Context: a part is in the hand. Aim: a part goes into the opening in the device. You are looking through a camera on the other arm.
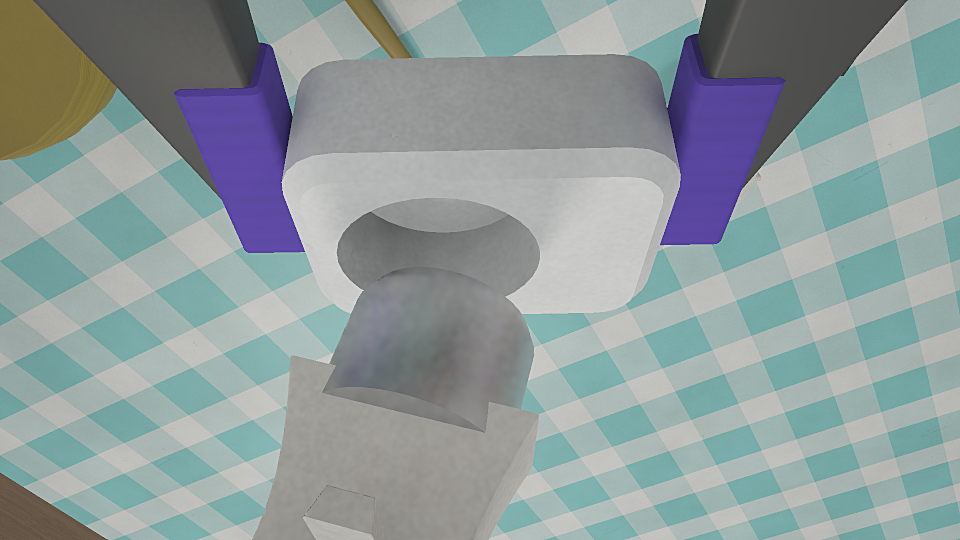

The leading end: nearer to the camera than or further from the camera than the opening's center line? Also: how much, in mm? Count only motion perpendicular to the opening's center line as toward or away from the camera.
Further, 2 mm

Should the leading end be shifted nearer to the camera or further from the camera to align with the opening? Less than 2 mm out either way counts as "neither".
neither

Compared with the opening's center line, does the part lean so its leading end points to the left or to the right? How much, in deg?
Right, 15.8°

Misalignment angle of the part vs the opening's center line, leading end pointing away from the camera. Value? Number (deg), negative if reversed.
3.6
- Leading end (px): x=449, y=318
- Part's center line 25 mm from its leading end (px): x=377, y=526
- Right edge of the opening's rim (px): x=539, y=261
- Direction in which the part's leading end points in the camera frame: [0.25, -0.77, 0.58]
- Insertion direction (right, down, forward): [-0.01, -0.84, 0.54]
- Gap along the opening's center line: 7 mm
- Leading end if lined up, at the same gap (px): x=438, y=311
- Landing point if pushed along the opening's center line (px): x=449, y=267
